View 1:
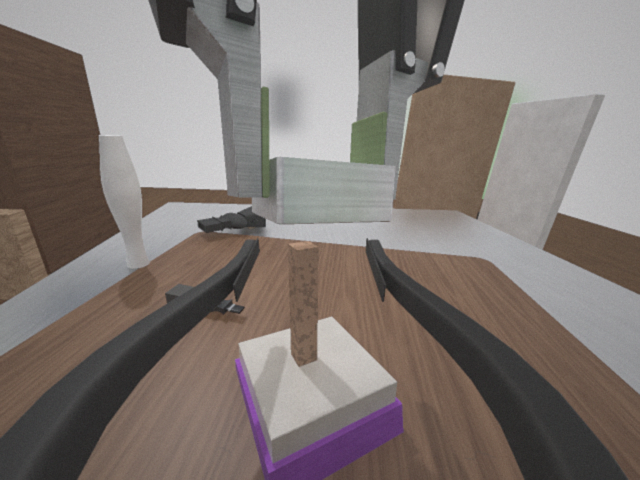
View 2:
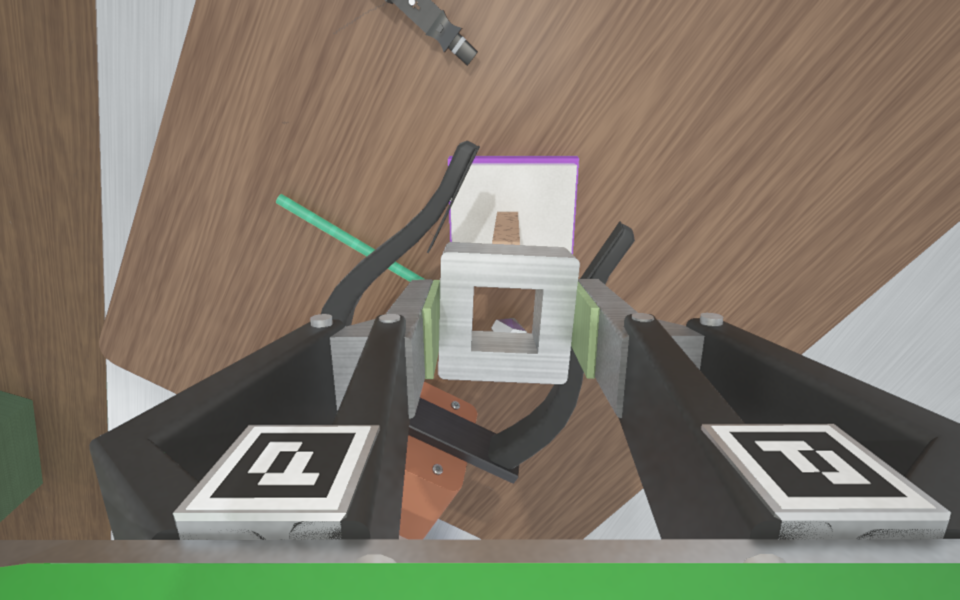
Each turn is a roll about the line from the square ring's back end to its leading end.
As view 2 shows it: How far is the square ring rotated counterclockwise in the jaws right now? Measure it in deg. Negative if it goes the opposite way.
-2.9
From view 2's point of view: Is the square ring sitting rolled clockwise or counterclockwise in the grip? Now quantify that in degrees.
2.9 deg clockwise
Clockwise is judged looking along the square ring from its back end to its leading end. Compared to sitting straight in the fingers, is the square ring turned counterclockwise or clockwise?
Clockwise
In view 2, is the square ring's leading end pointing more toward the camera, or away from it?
Away
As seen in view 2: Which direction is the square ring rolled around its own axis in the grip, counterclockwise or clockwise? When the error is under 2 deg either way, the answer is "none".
Clockwise
